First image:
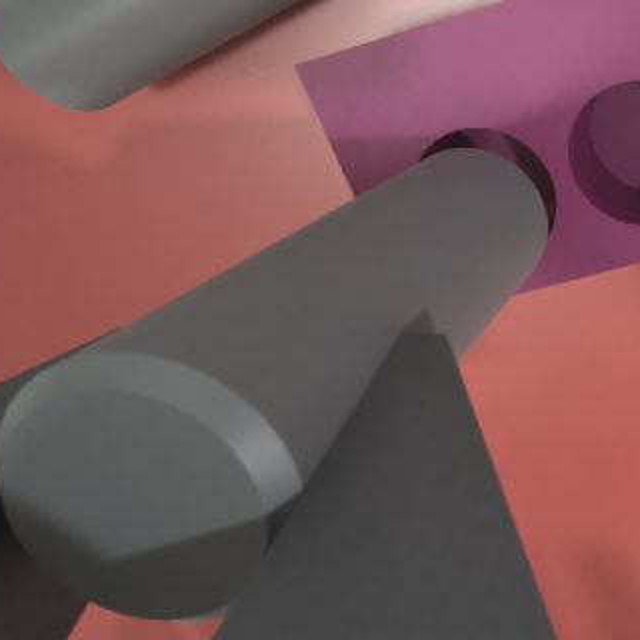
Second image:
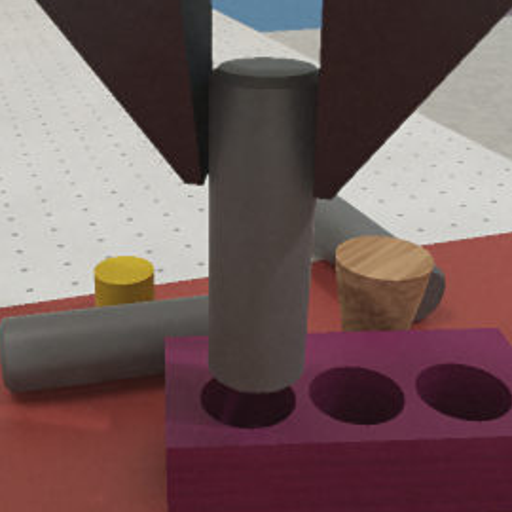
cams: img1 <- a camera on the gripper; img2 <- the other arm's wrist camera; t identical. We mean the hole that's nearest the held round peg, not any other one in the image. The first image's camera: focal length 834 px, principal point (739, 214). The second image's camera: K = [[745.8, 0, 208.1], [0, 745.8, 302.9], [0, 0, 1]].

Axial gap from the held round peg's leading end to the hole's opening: 8 mm
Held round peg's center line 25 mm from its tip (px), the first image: (401, 282)

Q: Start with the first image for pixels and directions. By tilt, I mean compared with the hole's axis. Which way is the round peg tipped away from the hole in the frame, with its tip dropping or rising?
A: dropping

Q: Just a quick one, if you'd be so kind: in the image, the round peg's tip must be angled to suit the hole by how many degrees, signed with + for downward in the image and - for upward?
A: -2°
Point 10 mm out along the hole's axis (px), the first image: (461, 220)

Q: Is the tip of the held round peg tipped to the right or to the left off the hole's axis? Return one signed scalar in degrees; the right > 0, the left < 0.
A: 1

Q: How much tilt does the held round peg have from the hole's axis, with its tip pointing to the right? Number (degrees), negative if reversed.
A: 1
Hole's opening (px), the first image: (484, 199)
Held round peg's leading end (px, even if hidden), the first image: (476, 218)
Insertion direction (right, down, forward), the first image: [0.03, -0.32, 0.95]
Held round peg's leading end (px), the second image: (255, 370)
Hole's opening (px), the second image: (248, 397)
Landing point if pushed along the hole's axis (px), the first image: (494, 201)
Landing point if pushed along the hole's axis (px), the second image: (254, 399)
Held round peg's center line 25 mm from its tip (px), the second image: (259, 271)

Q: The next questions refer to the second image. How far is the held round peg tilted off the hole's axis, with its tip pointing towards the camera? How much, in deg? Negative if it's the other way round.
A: 2

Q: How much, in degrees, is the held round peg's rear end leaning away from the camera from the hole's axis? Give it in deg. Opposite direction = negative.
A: 2
